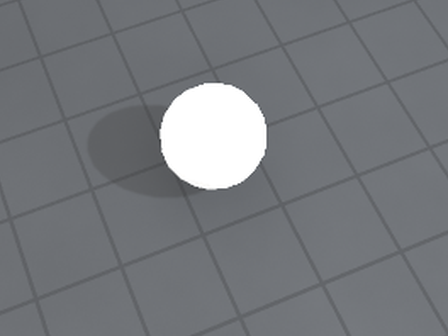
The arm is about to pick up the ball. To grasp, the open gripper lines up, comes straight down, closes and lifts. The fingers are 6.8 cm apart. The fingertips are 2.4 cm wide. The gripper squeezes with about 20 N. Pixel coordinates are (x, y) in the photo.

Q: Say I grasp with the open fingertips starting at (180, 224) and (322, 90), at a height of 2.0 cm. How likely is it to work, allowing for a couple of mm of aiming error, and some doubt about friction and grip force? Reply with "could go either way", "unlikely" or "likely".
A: could go either way
